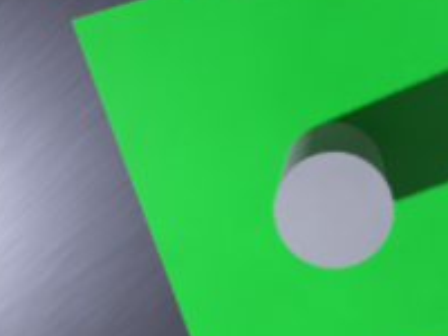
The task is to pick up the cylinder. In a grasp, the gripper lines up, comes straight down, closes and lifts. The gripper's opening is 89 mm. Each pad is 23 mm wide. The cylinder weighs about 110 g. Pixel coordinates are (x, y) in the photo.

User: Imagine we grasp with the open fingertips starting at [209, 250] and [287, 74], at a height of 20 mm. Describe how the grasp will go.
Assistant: The fingers miss it, and close on air.
